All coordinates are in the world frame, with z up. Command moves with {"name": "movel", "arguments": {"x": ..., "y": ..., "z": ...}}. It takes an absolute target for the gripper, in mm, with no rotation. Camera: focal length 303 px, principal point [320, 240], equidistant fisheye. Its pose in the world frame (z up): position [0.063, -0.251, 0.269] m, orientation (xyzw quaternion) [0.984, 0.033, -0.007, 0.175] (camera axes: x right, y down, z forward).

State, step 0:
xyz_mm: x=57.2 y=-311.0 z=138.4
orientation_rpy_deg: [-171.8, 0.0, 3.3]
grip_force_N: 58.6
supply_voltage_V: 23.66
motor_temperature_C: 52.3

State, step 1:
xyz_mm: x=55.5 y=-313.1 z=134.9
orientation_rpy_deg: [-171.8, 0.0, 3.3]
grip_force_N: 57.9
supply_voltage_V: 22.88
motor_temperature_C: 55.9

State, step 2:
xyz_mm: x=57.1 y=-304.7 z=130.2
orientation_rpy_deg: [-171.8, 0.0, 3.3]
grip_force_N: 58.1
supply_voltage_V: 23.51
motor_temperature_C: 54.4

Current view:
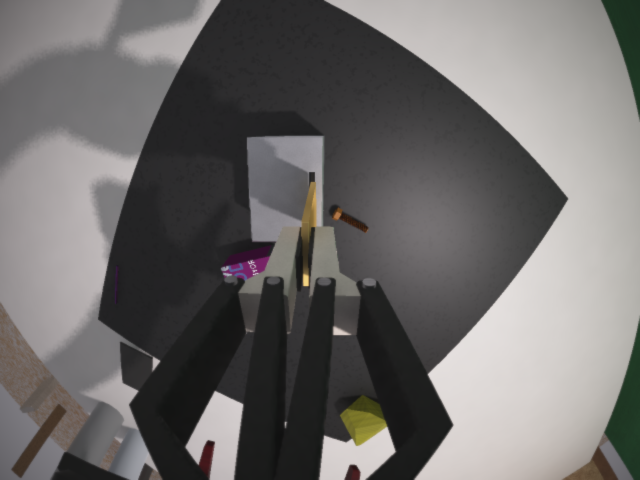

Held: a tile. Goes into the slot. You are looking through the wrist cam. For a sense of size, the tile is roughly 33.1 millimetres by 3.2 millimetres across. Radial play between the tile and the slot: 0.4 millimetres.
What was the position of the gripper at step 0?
x=57.2 y=-311.0 z=138.4
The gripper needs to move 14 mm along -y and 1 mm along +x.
{"name": "movel", "arguments": {"x": 58.1, "y": -318.7, "z": 130.2}}
